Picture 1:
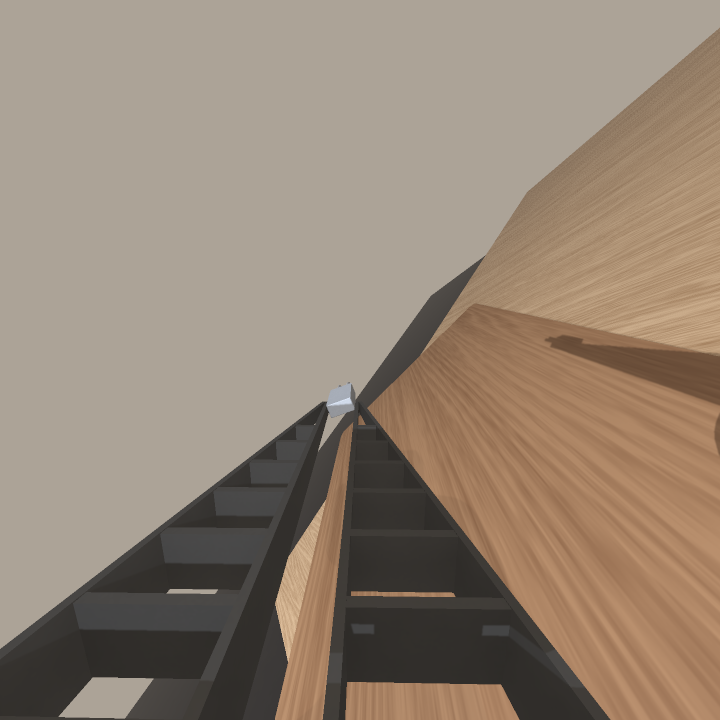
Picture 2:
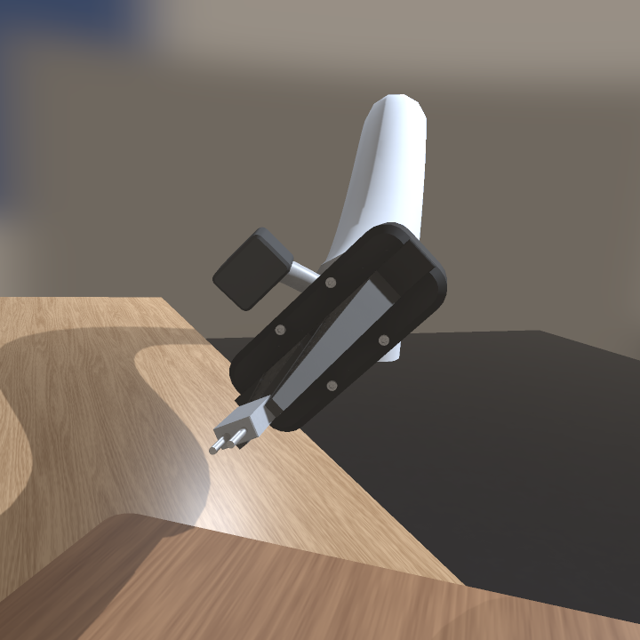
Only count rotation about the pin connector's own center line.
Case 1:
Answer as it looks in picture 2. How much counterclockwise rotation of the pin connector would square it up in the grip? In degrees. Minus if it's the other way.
20.5

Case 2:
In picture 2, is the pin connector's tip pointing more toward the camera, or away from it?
Toward

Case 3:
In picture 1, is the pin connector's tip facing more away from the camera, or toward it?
Away

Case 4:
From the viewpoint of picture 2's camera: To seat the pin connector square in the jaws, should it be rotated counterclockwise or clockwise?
Counterclockwise
